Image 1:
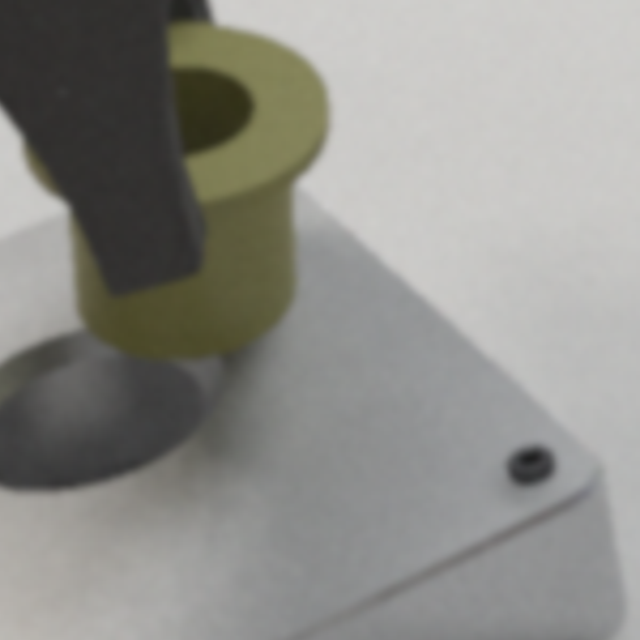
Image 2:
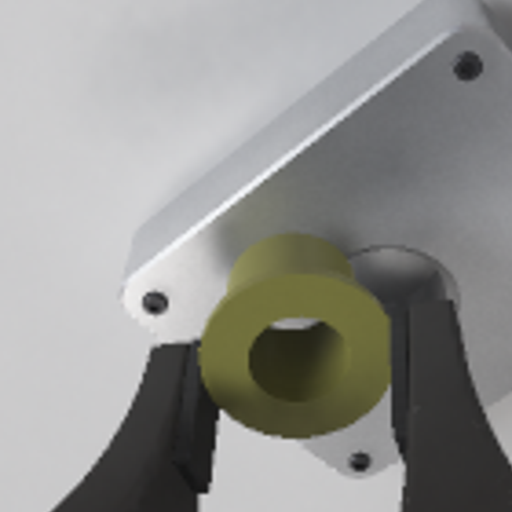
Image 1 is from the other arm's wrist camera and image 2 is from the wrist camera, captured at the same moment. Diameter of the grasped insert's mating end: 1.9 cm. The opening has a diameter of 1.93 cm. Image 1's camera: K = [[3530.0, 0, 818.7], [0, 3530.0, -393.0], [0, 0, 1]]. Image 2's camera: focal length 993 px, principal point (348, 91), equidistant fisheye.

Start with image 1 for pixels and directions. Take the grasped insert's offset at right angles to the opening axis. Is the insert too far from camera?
Yes
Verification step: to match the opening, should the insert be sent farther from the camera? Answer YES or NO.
NO
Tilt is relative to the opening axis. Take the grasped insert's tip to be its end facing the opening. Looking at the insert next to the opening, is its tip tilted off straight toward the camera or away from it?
Its tip is tilted off away from the camera.
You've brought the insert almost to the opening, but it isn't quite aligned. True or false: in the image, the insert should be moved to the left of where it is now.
True
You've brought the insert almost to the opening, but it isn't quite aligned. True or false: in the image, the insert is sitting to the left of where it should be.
False
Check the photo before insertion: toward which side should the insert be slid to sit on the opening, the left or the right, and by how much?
The left, 10.3 mm
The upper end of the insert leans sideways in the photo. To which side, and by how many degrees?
Right, 7°
